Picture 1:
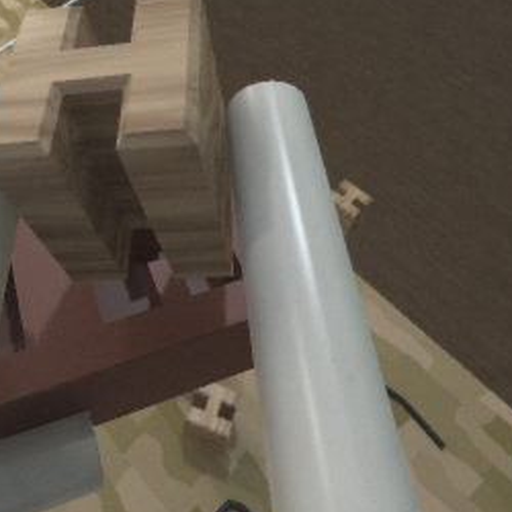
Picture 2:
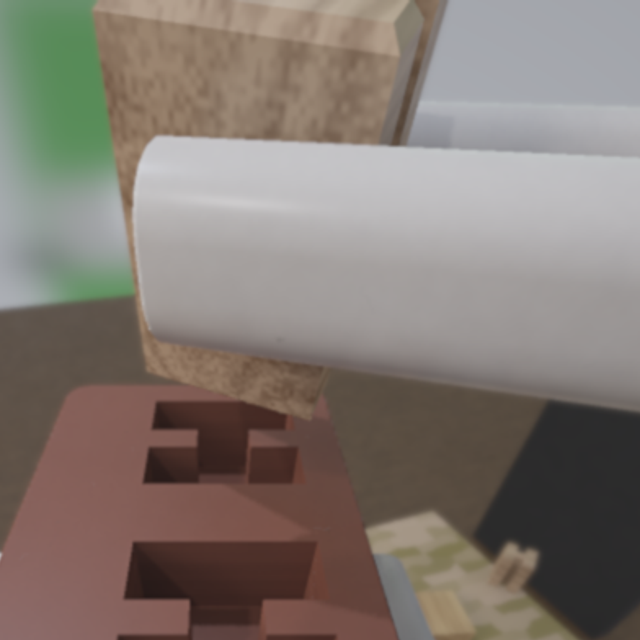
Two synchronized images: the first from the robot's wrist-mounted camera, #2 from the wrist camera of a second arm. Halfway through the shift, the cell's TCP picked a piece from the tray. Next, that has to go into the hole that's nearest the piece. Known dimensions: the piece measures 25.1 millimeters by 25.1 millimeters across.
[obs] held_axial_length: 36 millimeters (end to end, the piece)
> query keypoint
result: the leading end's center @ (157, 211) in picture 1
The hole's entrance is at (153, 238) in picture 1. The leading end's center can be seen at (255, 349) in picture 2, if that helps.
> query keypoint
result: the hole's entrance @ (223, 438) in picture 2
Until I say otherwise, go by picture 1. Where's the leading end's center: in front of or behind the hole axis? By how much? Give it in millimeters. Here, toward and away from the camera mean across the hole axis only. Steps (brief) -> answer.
Picture 1: leading end at (157, 211), hole at (153, 238)
Picture 2: leading end at (255, 349), hole at (223, 438)
Let g be the gap along the axis, d the offset away from picture 1's camera, and s the offset to the right in picture 1
s ≈ 0.9 mm
In picture 1 it looks 4.4 mm out along the axis: 0.53 g + 0.84 d - 0.01 s = 4.4
In picture 2 it looks 13.2 mm out along the axis: 0.85 g + 0.15 d + 0.51 s = 13.2
Solving: g = 15.8 mm, d = -4.7 mm
So: In front, 4.7 mm
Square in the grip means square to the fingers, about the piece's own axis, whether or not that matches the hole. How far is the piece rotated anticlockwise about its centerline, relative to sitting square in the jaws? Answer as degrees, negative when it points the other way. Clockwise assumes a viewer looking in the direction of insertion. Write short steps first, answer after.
Across its leading end, its midline runs from (93, 214) to (225, 207)
Square in the fingers, that would run from (93, 218) to (225, 202)
So it's rolled about 4° clockwise
So: -4
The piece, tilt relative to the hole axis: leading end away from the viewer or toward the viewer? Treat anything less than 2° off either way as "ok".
Away
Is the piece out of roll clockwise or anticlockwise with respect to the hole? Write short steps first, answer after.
Across its leading end, its midline runs from (93, 214) to (225, 207)
Matched to the hole, that would run from (95, 237) to (219, 184)
So it's rolled about 23° clockwise
So: Clockwise
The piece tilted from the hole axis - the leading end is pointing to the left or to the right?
Right
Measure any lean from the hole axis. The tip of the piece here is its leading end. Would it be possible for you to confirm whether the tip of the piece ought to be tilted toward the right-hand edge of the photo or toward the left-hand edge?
It ought to be tilted toward the left-hand edge.
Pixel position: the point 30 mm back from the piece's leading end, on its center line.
(107, 93)
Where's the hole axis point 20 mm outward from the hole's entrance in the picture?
(151, 173)
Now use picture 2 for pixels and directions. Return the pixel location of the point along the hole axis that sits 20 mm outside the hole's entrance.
(225, 319)
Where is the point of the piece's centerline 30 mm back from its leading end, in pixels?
(282, 63)
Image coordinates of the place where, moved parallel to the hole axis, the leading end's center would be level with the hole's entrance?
(249, 439)
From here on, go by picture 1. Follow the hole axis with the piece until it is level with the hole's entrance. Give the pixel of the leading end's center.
(158, 260)
